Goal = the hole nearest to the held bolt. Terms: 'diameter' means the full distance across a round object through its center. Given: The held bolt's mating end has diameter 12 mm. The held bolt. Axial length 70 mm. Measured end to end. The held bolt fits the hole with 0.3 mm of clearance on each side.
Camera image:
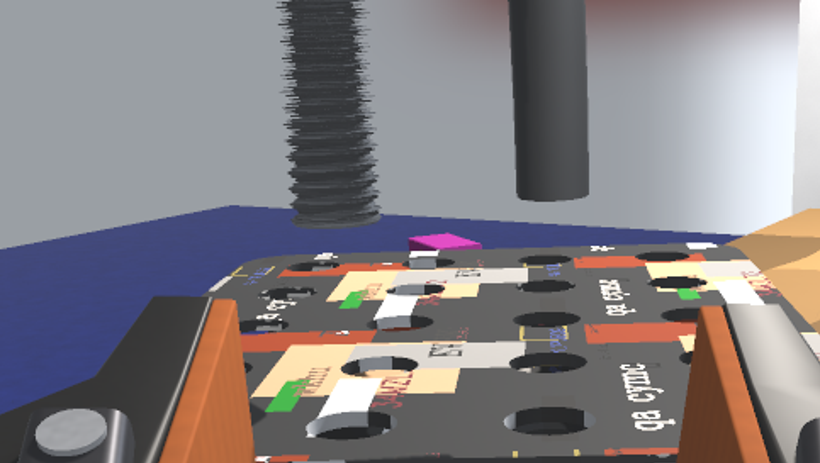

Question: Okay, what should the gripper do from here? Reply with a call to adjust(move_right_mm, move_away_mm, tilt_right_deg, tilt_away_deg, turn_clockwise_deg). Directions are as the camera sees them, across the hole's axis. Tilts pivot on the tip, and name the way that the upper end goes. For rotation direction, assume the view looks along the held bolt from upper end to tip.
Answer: adjust(0.0, 0.0, 0, 0, 0)
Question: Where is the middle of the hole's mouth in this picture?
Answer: x=352, y=424
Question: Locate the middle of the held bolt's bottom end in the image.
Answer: x=336, y=222
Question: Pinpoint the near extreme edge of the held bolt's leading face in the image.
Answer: x=337, y=229
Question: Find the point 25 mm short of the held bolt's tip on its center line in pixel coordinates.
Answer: x=322, y=21
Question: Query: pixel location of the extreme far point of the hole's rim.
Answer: x=351, y=411
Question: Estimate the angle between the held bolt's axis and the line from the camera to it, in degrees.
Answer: 82°
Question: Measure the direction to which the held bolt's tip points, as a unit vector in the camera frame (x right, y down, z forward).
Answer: [0.03, 0.95, 0.30]
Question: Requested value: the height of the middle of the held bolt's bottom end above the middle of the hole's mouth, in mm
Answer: 27.8 mm
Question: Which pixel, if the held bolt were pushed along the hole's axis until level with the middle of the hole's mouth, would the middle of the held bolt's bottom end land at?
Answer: x=351, y=425
